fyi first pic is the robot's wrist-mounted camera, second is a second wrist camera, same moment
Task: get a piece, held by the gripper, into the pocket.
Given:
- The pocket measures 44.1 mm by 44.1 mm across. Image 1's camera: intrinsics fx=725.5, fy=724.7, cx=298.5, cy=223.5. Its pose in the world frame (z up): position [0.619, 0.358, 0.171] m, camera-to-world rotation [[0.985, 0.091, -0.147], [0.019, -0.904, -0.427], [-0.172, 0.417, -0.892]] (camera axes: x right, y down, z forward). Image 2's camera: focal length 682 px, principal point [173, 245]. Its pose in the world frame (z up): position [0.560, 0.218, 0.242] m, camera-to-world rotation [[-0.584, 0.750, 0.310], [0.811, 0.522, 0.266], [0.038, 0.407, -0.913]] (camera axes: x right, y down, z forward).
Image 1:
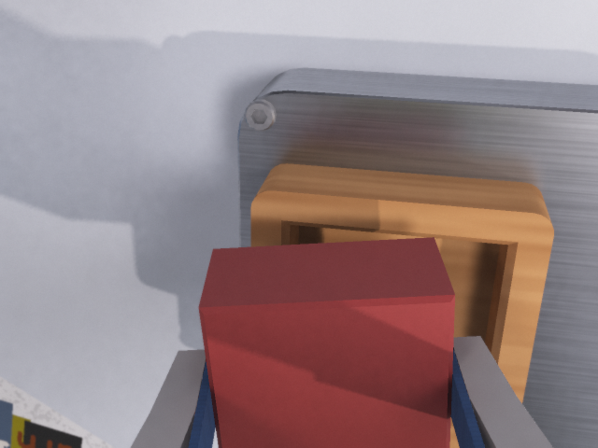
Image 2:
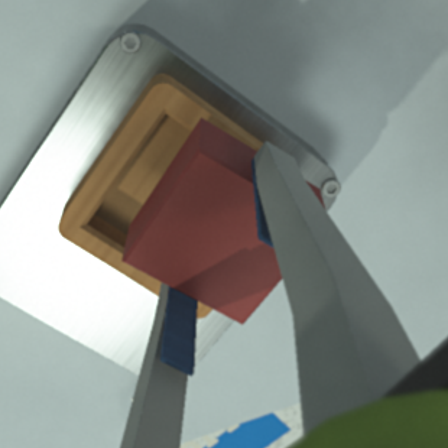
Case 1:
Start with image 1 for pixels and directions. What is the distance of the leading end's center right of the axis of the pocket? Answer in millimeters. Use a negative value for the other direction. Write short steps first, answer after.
Leading end at [327, 333], pocket at [388, 330]
Gap along the axis ≈ 12.4 mm
Pushed straight in, it lands at [335, 300]
Its miss has a component of 56.9 px left
Scale that way ≈ 4.71 px/mm
Offset = 56.9 / 4.71 = 12.1 mm
Final answer: -12.1

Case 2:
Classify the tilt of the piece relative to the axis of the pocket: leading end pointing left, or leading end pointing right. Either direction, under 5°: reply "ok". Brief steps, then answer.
Leading end at [327, 333]
20 mm back along its center line: [331, 398]
If it were straight, that would be at [312, 396]
The difference has a component of 19.2 px right
At about 5.8 px/mm, that's 19.2 / 5.8 = 3.3 mm
Its rear end leans asin(3.3 / 20) = 9° that way, so its leading end points left
Final answer: left

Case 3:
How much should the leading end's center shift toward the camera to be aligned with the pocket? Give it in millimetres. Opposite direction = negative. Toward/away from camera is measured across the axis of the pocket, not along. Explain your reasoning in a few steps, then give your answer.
Image 1: leading end at [327, 333], pocket at [388, 330]
Image 2: leading end at [222, 205], pocket at [182, 210]
Let g be the gap along the axis, d the offset away from image 1's camera, and s the offset to the right in image 1
s ≈ -12.1 mm
In image 1 it looks 2.2 mm out along the axis: 0.55 g + 0.84 d + 0.06 s = 2.2
In image 2 it looks 0.4 mm out along the axis: 0.36 g - 0.7 d + 0.62 s = 0.4
Solving: g = 12.6 mm, d = -4.8 mm
Final answer: -4.8

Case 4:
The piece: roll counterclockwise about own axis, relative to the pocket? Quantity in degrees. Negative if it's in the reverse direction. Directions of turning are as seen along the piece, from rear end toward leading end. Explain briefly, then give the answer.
Across its leading end, its midline runs from [229, 337] to [427, 328]
Matched to the pocket, that would run from [228, 331] to [426, 335]
So it's rolled about 5° counterclockwise
Final answer: 5
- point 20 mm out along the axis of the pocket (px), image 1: [381, 387]
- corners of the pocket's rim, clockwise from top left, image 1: [288, 227], [508, 248], [480, 424], [286, 399]
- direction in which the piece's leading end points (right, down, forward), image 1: [0.01, -0.43, 0.90]
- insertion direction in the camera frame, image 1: [0.17, -0.42, 0.89]
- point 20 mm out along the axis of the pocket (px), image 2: [185, 234]
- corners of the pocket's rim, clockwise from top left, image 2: [165, 114], [278, 194], [196, 295], [86, 226]
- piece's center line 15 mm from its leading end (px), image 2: [222, 231]
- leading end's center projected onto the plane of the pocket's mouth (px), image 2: [218, 191]
